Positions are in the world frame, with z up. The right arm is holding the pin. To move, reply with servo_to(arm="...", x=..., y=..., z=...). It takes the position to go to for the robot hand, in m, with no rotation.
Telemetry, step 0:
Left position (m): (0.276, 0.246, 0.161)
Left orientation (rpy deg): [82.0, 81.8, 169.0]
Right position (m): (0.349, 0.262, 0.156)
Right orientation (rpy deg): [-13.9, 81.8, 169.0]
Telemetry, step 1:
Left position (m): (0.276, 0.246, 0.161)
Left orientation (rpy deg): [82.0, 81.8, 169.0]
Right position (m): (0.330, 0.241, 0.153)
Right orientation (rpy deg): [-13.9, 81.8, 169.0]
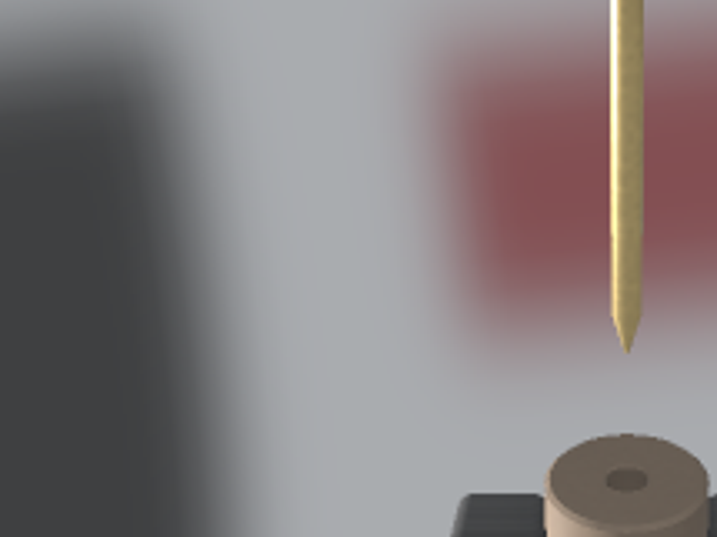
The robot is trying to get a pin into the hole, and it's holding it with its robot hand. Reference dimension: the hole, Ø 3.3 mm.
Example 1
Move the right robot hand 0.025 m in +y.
servo_to(arm="right", x=0.330, y=0.266, z=0.153)
